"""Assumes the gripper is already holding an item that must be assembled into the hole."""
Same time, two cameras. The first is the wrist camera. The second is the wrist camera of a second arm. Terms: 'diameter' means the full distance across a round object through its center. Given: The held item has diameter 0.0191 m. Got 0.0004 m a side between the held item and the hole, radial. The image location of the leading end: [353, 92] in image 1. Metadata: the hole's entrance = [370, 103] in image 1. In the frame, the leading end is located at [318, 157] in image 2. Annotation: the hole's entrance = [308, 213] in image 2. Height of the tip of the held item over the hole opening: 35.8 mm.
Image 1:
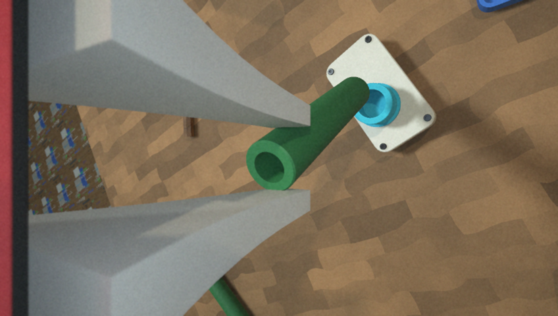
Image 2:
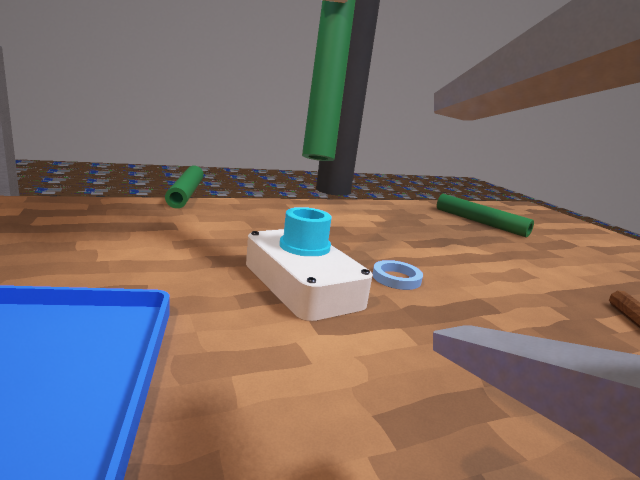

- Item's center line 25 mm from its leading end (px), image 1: [340, 104]
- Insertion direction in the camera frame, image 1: [0.51, -0.09, 0.86]
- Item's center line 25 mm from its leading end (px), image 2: [323, 114]
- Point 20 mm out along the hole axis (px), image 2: [312, 182]
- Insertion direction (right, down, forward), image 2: [-0.12, 0.93, 0.34]
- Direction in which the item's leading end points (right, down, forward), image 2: [-0.13, 0.99, 0.01]
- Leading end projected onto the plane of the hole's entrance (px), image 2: [311, 216]
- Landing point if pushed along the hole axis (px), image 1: [368, 97]

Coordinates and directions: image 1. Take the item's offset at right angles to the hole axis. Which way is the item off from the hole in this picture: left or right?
left

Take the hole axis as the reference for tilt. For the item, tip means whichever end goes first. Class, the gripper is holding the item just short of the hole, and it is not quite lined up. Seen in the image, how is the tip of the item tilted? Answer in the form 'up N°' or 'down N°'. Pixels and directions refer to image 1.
up 19°

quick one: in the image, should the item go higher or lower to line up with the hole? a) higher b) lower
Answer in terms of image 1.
b

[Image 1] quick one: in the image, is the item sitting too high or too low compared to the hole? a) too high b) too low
a

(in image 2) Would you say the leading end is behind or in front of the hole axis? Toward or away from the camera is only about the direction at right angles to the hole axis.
In front

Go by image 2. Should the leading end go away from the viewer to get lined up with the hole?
Yes
